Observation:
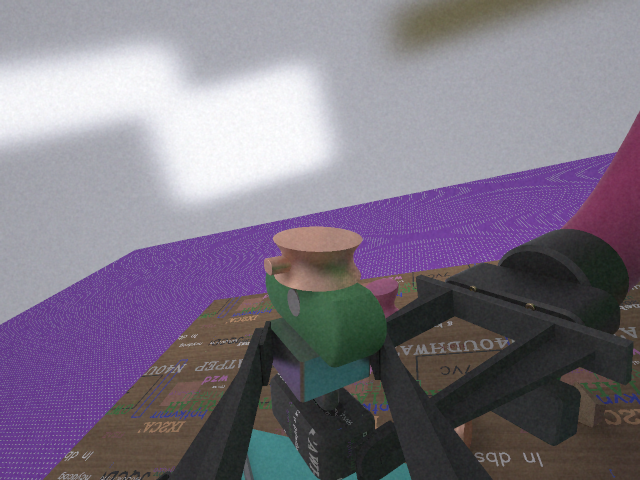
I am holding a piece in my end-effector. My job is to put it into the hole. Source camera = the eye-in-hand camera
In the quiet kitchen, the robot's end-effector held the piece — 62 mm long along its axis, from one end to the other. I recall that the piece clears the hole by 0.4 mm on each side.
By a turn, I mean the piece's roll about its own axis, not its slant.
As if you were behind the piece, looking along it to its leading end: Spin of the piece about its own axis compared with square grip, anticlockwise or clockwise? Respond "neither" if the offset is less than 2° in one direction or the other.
Anticlockwise
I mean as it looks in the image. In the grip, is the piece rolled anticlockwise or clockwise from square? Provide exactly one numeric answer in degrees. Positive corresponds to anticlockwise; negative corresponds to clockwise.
28
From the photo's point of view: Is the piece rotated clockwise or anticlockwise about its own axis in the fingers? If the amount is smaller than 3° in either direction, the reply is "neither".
Anticlockwise
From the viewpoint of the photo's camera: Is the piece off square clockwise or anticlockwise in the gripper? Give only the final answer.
Anticlockwise
